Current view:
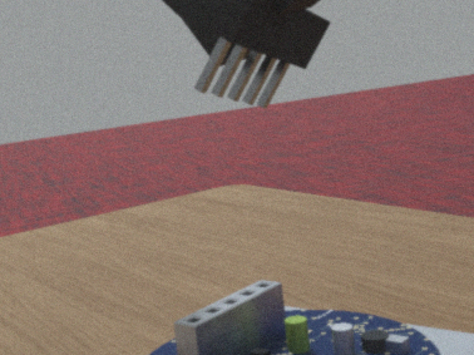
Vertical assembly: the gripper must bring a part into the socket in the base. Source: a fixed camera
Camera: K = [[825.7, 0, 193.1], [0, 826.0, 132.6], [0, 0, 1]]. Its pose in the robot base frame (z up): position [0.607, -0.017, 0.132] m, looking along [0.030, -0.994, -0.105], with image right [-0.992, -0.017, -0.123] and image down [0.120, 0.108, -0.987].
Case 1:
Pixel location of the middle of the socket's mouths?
(230, 301)
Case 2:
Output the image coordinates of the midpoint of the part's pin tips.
(232, 99)
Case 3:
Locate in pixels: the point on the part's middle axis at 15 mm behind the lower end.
(258, 50)
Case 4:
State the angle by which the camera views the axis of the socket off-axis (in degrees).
72
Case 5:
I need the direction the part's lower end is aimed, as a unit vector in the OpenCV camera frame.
[-0.45, 0.87, 0.20]
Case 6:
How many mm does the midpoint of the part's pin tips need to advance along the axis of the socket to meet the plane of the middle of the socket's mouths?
58.3 mm
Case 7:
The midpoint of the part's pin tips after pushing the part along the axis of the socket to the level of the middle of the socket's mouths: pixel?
(257, 306)
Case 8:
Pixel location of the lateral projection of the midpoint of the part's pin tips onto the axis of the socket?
(205, 100)
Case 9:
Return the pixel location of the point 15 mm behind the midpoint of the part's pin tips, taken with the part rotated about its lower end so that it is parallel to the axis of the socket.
(225, 44)
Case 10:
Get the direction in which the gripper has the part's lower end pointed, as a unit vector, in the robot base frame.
[0.56, -0.10, -0.82]
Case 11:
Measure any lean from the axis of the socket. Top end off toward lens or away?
toward
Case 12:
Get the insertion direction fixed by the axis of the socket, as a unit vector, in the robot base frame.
[0.00, 0.00, -1.00]
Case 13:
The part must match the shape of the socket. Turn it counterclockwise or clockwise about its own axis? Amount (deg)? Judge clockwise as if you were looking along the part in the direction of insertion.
4° clockwise
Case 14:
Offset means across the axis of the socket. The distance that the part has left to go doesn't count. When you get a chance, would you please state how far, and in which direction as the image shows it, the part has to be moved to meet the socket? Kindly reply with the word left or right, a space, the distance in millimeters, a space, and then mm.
left 7.4 mm
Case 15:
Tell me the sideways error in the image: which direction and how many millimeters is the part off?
Right, 7.4 mm
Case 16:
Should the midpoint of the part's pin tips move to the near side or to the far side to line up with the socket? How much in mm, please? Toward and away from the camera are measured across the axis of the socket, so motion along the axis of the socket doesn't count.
7.4 mm to the far side
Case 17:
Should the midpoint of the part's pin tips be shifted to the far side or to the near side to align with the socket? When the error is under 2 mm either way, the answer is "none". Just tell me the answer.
far side
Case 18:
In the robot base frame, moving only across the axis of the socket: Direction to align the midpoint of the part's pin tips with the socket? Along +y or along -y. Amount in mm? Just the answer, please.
7.5 mm -y
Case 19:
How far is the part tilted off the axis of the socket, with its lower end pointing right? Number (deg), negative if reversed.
-34
